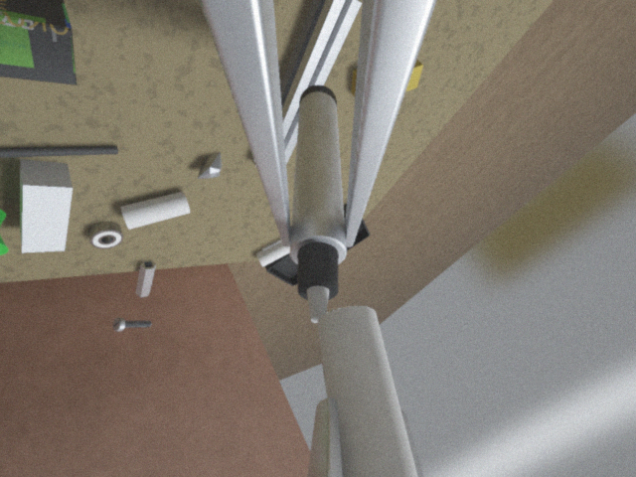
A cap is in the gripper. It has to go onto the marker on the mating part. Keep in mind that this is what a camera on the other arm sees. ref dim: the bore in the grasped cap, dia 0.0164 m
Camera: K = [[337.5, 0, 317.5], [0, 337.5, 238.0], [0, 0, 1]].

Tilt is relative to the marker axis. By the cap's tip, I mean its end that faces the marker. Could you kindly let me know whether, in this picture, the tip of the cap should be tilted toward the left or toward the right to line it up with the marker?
The tip should be tilted toward the right.
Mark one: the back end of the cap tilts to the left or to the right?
right
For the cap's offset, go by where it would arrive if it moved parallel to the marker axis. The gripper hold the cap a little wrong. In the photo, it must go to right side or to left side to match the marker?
Left side
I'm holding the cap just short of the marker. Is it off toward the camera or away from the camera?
It's off toward the camera.
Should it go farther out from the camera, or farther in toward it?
Farther out from the camera, 4 mm.
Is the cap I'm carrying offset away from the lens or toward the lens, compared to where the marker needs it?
It's offset toward the lens.
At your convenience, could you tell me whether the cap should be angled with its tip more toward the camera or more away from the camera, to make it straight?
Away
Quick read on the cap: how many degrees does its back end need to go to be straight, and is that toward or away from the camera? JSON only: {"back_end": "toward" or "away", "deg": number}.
{"back_end": "toward", "deg": 5}
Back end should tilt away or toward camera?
toward
